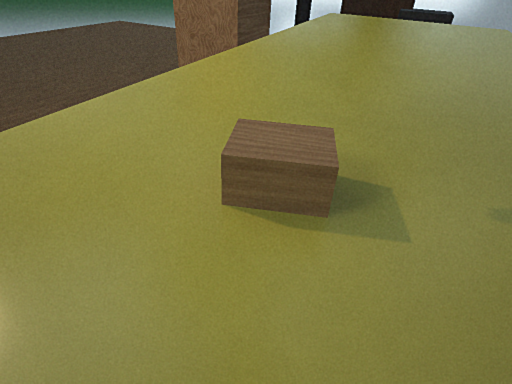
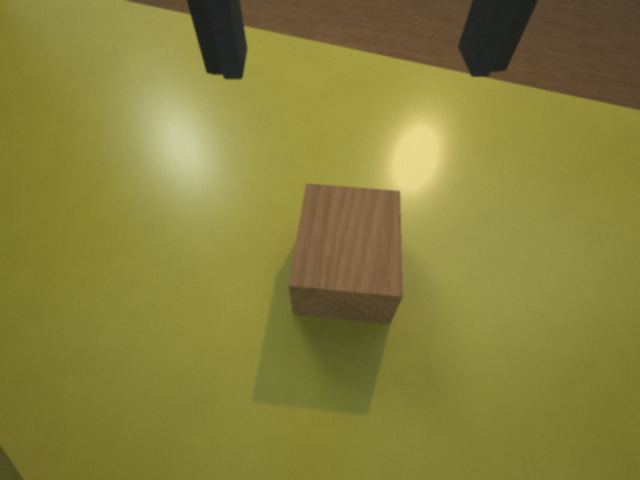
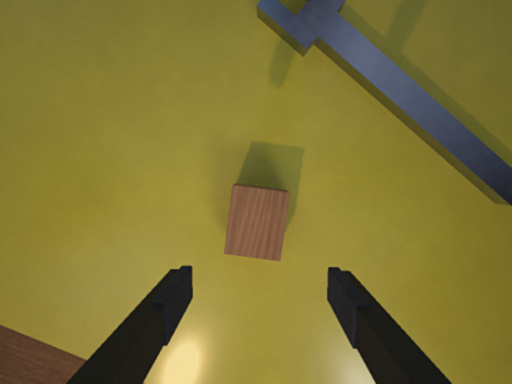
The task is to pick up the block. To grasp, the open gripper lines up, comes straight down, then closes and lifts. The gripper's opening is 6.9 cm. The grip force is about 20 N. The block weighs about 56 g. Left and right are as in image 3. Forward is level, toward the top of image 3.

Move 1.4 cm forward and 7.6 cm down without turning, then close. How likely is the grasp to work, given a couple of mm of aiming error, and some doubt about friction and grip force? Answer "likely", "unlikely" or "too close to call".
too close to call

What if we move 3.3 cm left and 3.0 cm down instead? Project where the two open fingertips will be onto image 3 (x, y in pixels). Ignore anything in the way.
(155, 259) and (261, 260)

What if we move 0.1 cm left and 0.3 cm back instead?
(191, 287) and (325, 289)

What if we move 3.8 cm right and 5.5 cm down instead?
(264, 247) and (356, 247)

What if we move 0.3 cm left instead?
(186, 281) and (320, 283)

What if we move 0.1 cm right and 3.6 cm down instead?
(210, 255) and (313, 256)

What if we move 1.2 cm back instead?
(193, 304) and (326, 305)

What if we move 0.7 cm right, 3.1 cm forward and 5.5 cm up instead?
(154, 269) and (421, 272)
